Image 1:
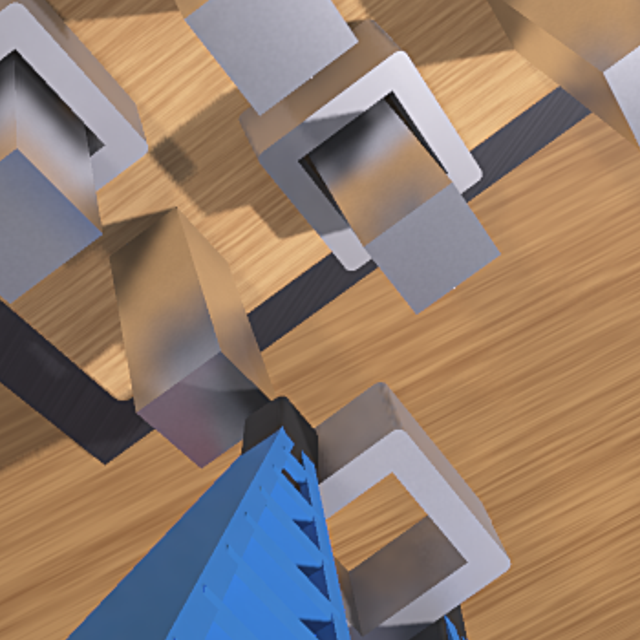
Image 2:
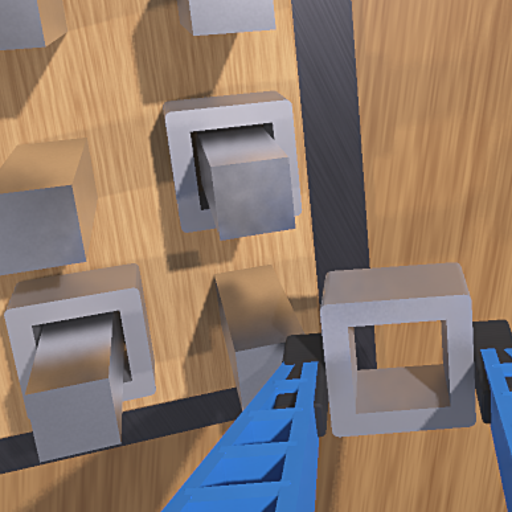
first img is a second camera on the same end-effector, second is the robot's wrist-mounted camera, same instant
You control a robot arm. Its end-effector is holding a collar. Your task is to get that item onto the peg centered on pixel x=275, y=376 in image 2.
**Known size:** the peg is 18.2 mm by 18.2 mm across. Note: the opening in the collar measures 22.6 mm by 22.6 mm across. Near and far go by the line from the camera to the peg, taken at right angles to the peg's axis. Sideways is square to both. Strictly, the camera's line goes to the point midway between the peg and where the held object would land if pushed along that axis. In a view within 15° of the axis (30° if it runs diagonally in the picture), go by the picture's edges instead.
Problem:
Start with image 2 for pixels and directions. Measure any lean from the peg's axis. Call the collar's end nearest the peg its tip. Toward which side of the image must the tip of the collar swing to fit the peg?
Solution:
Left
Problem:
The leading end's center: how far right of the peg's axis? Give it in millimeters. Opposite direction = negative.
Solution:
33.1
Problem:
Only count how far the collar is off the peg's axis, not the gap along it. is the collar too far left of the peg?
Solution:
no
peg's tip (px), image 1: [210, 412]
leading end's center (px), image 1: [361, 497]
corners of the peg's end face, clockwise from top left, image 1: [136, 412], [220, 350], [281, 411], [201, 469]
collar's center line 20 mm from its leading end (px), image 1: [376, 555]
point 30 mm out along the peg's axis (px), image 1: [243, 532]
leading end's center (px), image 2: [397, 328]
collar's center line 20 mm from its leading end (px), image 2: [400, 366]
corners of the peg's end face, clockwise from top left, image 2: [235, 352], [306, 337], [312, 399], [243, 415]
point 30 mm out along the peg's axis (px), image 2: [298, 442]
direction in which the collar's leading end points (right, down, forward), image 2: [-0.04, -0.28, 0.96]
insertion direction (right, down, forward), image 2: [-0.33, -0.26, 0.91]
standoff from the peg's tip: 6.6 mm
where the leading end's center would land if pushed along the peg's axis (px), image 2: [389, 317]
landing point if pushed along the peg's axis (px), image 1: [351, 474]
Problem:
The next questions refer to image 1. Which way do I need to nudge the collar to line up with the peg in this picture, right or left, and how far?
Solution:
Left, 20.4 mm
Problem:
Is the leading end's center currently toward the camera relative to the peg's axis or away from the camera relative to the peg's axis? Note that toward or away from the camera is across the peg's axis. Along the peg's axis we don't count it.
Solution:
away
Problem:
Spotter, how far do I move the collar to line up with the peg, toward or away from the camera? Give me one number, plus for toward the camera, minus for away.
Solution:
+26.2 mm
